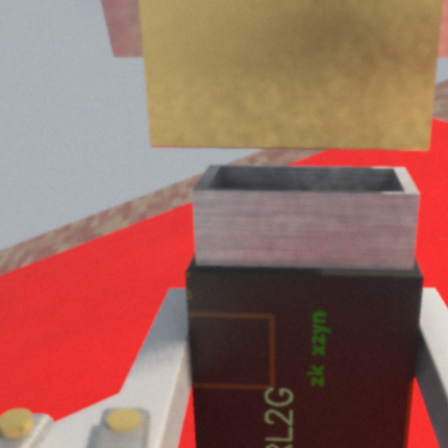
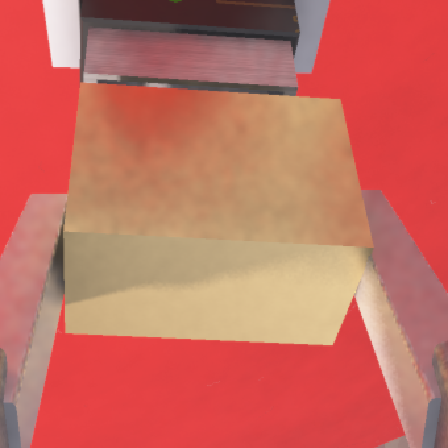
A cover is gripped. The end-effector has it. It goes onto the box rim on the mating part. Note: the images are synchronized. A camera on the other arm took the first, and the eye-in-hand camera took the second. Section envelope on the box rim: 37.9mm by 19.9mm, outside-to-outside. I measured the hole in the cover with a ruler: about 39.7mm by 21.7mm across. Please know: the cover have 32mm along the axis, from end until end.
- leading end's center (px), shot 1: (291,134)
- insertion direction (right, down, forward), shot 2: [0.00, -0.73, 0.68]
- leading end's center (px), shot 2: (203,144)
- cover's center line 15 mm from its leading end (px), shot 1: (292,41)
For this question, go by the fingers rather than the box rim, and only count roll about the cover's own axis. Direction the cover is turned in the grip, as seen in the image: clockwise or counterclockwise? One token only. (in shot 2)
clockwise
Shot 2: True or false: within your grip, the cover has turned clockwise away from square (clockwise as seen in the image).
True
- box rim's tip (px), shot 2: (186,121)
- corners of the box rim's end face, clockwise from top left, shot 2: (83,73), (298,87), (277,165), (82,154)
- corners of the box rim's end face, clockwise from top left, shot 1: (210,164), (404,167), (420,194), (191,190)
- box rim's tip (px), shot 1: (305,178)
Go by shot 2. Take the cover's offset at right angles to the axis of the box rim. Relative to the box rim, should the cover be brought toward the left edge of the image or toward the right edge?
It should be brought toward the left edge.
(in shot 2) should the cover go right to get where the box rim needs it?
no
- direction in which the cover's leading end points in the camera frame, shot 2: [0.00, -0.72, 0.69]
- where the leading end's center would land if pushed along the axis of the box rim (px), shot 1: (290,180)
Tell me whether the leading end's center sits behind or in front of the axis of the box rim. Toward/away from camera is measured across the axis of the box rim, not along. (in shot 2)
in front
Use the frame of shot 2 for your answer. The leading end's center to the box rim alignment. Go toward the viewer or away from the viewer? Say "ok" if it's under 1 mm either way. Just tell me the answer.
away
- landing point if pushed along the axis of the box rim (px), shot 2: (201,113)
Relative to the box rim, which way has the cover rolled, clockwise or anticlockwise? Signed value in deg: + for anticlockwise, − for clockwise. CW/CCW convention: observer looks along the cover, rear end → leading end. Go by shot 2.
0
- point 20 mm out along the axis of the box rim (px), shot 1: (308,60)
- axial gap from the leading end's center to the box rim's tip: 8.1 mm
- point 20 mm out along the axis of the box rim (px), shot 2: (188,202)
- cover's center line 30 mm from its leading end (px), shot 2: (209,282)
